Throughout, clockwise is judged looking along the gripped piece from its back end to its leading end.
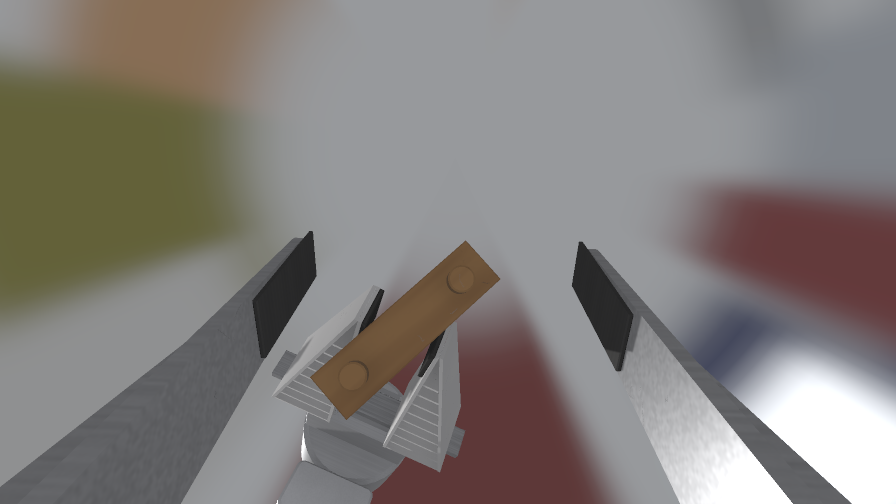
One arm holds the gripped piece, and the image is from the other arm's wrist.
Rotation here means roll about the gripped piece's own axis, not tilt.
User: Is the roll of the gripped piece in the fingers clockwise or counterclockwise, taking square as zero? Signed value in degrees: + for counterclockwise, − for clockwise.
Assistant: 24

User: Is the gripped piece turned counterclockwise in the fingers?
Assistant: yes
